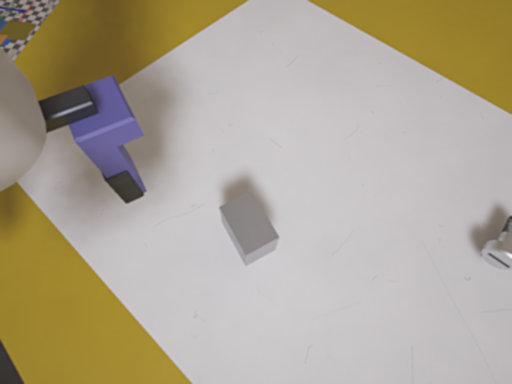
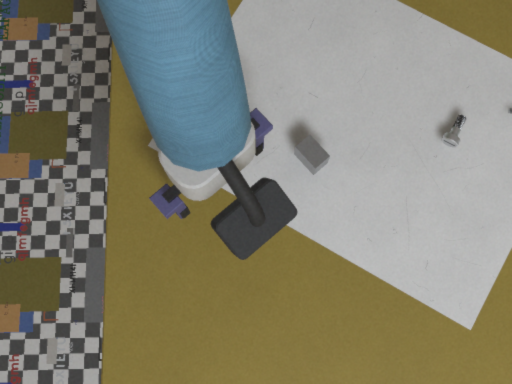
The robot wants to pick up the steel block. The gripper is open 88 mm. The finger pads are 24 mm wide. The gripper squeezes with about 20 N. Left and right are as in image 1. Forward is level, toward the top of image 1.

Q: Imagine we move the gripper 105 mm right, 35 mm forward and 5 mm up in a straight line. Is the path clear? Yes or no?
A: Yes
